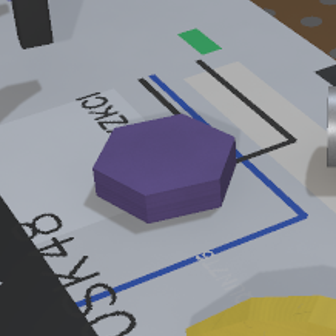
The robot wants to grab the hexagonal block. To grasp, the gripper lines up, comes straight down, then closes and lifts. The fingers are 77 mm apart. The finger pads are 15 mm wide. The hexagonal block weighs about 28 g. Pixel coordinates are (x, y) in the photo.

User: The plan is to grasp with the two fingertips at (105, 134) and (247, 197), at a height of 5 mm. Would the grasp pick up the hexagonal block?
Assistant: Yes.
